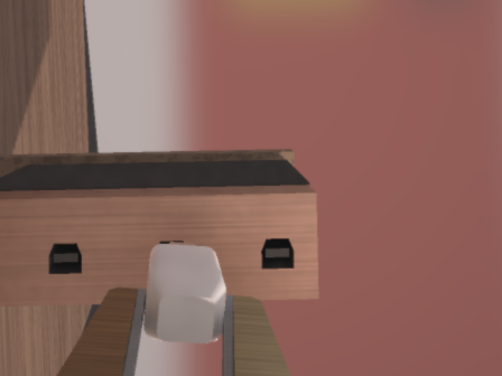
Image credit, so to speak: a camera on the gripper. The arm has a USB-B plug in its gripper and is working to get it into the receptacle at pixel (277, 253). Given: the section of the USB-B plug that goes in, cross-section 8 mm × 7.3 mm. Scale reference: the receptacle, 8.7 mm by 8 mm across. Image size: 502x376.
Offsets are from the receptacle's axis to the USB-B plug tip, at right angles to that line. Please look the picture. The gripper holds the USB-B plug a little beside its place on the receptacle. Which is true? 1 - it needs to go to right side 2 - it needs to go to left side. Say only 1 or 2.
1
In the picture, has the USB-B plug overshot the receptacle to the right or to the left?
It has overshot to the left.
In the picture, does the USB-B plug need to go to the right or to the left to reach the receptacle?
It needs to go to the right.
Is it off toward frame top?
Yes
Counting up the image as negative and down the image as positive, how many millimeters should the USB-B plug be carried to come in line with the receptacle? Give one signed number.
+4.5 mm
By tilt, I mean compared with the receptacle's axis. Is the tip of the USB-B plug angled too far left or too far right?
Too far left
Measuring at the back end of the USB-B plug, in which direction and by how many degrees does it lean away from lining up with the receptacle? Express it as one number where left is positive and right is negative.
-4°
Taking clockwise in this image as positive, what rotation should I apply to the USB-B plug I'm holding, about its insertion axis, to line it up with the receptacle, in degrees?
-6°
